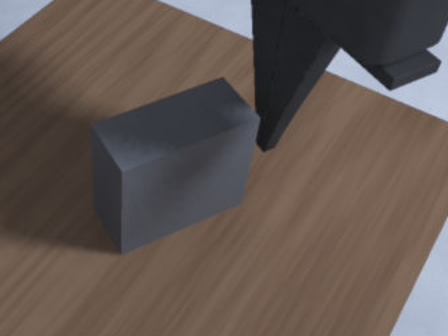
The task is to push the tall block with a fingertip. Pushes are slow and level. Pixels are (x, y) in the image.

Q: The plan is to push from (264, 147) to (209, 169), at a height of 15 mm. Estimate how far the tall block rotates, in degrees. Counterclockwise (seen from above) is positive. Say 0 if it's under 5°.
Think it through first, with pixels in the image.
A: In the image, it goes mostly left.
The center of mass is at (171, 166). Projected to the push's height, it's at (169, 186).
The push's line passes through the center of mass.
Pushing left, through the center of mass, slides it with almost no turn.
Answer: 0
